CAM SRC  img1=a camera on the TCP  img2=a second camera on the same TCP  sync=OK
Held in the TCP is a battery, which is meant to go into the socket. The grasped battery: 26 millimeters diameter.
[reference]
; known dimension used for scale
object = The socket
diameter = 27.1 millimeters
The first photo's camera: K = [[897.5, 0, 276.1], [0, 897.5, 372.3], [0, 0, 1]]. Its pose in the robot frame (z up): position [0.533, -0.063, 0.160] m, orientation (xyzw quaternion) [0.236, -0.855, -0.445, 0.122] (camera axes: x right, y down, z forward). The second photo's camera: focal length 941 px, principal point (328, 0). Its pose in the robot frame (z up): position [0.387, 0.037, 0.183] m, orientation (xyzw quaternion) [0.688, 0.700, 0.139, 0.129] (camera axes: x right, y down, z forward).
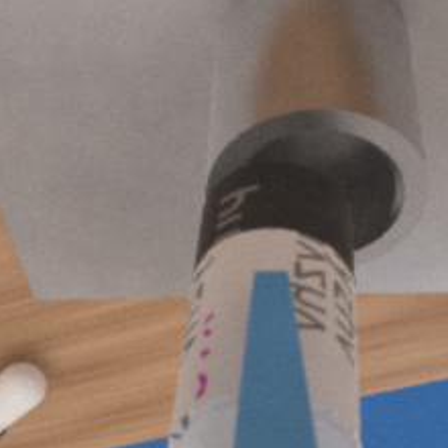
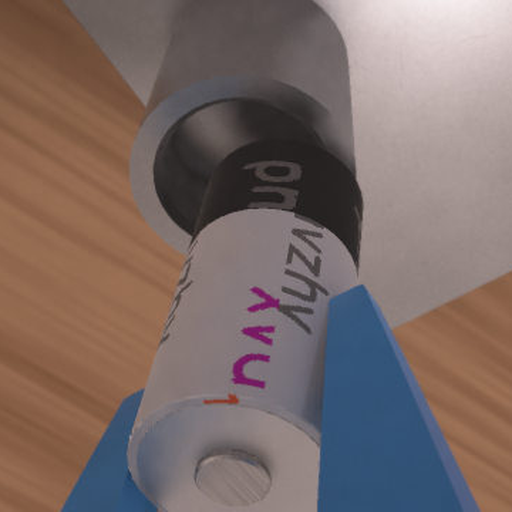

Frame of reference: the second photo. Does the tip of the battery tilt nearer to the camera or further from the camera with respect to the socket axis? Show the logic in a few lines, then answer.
Tip at (285, 201)
50 mm back along its center line: (233, 473)
If it were straight, that would be at (271, 446)
The difference has a component of 31.9 px further from the camera
At about 6.35 px/mm, that's 31.9 / 6.35 = 5.0 mm
Its tail end leans asin(5.0 / 50) = 6° that way, so its tip points nearer to the camera
=> nearer

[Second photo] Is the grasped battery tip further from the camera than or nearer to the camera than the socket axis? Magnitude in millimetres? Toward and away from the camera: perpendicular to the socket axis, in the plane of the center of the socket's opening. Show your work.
The second photo: tip at (285, 201), socket at (242, 176)
The first photo: tip at (277, 224), socket at (317, 199)
Let g be the gap along the axis, d the offset away from the second photo's camera, and s the offset to the right in the second photo
s ≈ 7.4 mm
In the second photo it looks 3.2 mm out along the axis: 0.54 g + 0.84 d - 0.04 s = 3.2
In the first photo it looks 3.9 mm out along the axis: 0.7 g - 0.46 d + 0.55 s = 3.9
Solving: g = 1.8 mm, d = 3.0 mm
=> 3.0 mm further

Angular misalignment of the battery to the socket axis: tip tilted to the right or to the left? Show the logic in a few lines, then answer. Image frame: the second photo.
Tip at (285, 201)
50 mm back along its center line: (233, 473)
If it were straight, that would be at (271, 446)
The difference has a component of 34.9 px to the left
At about 8.51 px/mm, that's 34.9 / 8.51 = 4.1 mm
Its tail end leans asin(4.1 / 50) = 5° that way, so its tip points to the right
=> right

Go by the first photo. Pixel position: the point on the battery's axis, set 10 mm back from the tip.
(275, 262)

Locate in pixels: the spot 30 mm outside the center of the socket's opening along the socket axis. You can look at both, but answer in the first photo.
(322, 341)

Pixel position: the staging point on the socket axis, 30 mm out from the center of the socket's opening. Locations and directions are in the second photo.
(226, 297)

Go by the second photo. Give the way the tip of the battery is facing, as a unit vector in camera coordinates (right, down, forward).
[0.08, -0.45, 0.89]

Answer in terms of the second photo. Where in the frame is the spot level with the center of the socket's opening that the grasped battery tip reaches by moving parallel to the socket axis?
(285, 196)

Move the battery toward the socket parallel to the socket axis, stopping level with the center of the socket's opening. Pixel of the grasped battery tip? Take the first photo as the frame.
(277, 217)
